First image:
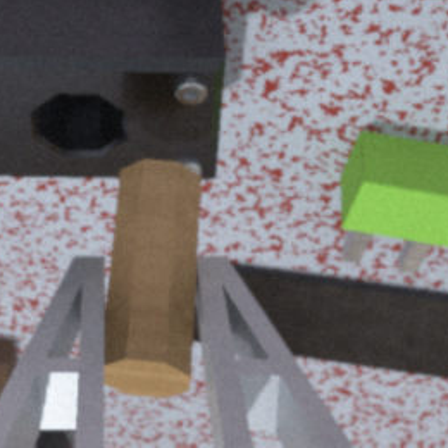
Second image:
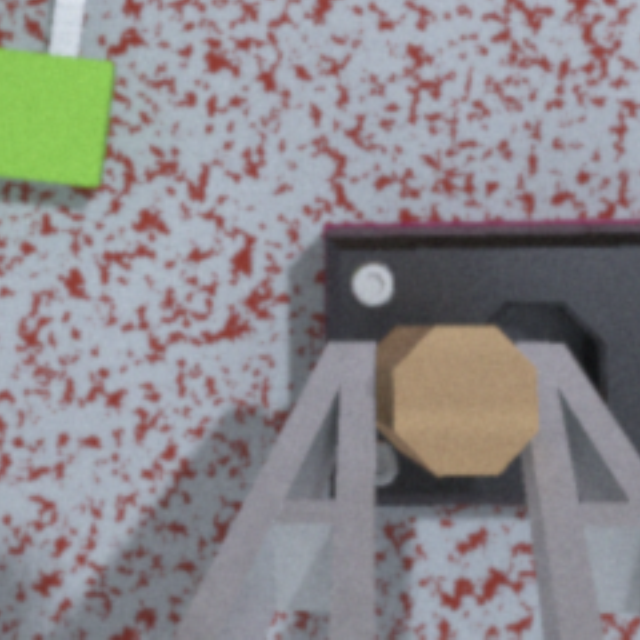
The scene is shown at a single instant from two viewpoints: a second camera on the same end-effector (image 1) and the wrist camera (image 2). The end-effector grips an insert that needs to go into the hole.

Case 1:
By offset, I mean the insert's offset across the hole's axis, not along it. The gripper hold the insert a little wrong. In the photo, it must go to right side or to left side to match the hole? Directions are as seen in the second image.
Right side

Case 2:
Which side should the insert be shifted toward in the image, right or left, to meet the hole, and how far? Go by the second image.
Right, 14 mm

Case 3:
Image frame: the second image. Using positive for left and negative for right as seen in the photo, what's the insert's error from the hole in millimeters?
+14 mm

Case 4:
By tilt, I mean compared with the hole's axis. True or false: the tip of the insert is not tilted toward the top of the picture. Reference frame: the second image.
True

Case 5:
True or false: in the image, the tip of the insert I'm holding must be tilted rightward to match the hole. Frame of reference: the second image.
True
